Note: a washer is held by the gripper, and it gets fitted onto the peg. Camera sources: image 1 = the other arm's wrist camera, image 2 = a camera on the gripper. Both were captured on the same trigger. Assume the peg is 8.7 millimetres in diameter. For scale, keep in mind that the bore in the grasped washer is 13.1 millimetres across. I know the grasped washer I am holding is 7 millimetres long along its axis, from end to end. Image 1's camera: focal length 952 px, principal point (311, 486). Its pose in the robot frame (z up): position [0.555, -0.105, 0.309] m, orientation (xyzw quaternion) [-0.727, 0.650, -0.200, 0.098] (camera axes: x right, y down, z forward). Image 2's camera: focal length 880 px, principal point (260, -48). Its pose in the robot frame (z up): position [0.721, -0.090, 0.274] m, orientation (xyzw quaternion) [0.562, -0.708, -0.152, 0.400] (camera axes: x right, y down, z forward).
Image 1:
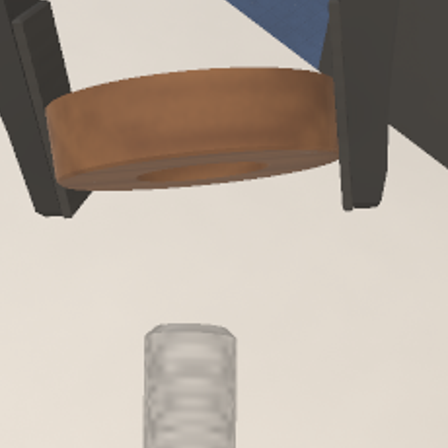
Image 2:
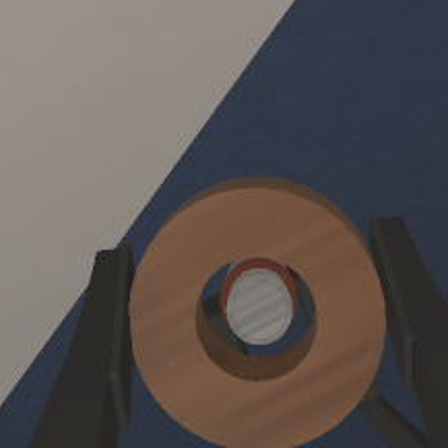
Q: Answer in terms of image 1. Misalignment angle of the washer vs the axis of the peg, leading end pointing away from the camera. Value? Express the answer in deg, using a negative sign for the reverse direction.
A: 11

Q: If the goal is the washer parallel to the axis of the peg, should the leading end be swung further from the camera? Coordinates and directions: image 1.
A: no

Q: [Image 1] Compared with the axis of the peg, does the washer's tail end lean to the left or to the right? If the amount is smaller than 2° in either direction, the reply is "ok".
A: left

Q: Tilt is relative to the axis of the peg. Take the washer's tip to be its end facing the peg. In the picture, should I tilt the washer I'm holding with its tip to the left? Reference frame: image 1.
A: Yes

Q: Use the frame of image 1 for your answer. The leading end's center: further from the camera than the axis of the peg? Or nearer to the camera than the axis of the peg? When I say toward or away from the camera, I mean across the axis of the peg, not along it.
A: further

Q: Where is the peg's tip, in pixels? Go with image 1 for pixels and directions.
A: (191, 328)

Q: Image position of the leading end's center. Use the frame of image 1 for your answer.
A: (202, 172)

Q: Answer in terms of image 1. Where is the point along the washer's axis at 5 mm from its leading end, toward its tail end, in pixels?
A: (195, 118)

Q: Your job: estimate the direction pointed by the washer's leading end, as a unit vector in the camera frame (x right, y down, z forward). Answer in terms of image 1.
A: [0.10, 0.97, 0.22]

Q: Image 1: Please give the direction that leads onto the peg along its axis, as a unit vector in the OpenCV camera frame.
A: [-0.01, 1.00, 0.02]

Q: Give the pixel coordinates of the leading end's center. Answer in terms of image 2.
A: (259, 298)

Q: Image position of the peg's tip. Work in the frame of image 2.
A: (259, 309)

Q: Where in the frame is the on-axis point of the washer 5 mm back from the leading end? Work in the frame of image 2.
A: (256, 313)

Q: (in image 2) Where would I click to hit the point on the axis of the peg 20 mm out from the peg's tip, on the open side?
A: (260, 328)

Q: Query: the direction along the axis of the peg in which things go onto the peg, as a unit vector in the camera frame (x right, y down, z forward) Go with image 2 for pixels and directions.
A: [-0.01, 0.29, 0.96]

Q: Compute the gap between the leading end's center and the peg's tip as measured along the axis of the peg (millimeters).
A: 15.6 mm

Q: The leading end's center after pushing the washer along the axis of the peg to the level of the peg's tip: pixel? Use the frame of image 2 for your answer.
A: (258, 287)

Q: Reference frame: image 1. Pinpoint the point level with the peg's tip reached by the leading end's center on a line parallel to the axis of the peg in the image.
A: (200, 332)
